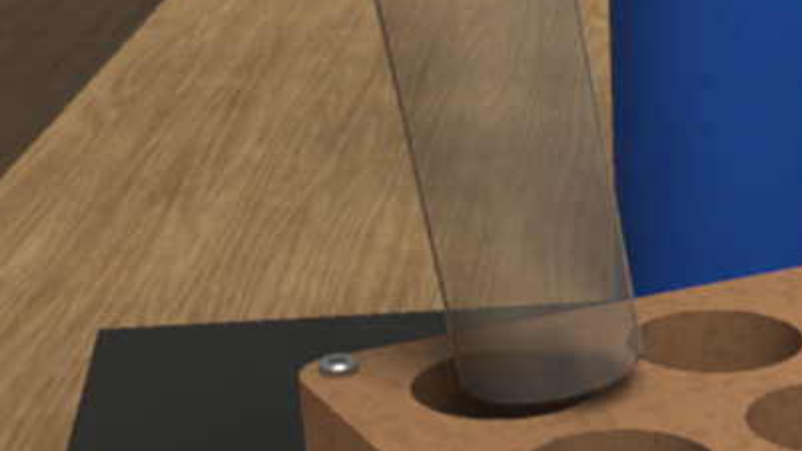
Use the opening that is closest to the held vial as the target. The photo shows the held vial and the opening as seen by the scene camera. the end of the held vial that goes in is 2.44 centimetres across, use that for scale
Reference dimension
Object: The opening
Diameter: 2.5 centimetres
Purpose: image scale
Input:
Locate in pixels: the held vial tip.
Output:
x=553, y=371
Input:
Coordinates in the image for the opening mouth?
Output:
x=505, y=383
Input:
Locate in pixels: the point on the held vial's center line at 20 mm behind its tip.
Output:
x=524, y=228
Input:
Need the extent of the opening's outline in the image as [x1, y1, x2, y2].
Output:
[410, 350, 599, 420]
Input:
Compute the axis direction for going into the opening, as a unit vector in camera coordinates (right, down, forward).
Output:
[-0.01, 0.90, 0.43]
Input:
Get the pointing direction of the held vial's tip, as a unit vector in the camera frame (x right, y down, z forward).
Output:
[0.14, 0.88, 0.45]
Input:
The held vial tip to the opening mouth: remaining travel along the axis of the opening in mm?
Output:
1.8 mm
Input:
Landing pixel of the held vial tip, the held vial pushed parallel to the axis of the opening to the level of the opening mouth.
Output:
x=554, y=384
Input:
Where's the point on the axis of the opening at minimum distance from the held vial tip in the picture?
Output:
x=504, y=371
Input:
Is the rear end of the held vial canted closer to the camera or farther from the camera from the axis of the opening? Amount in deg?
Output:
0.3° closer
